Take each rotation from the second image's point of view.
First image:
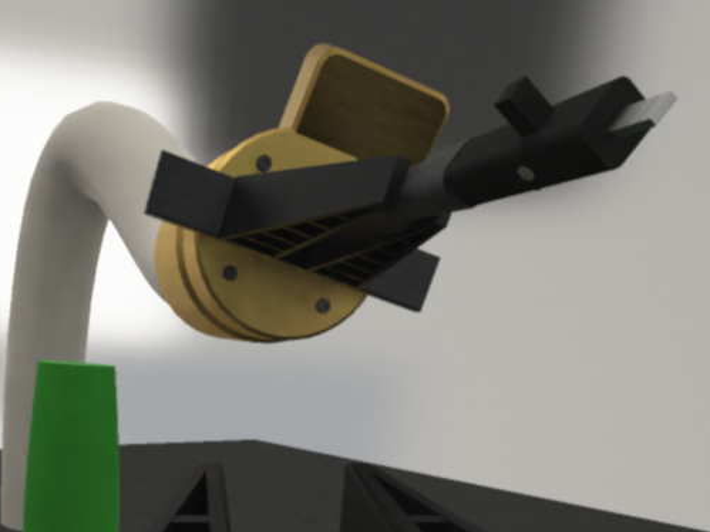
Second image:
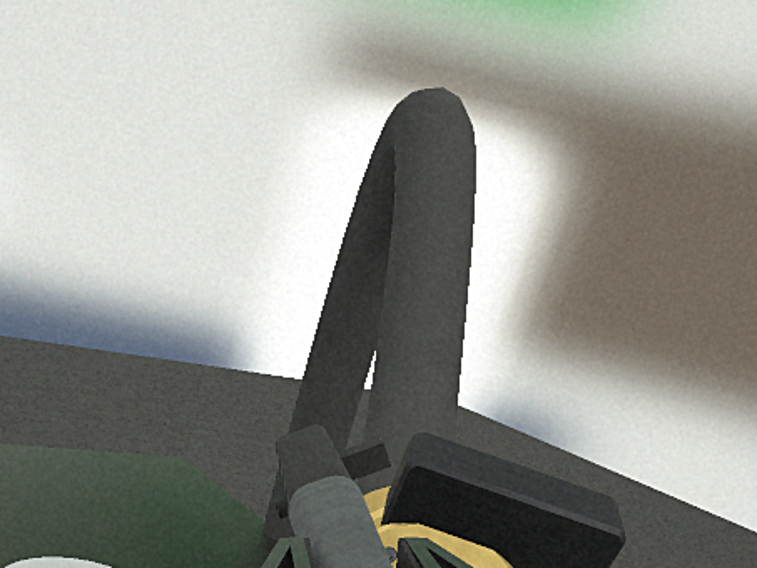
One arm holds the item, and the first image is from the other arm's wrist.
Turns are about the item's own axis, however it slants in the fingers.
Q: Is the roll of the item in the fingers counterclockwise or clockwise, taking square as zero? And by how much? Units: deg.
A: counterclockwise, 20°

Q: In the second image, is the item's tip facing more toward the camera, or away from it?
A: away
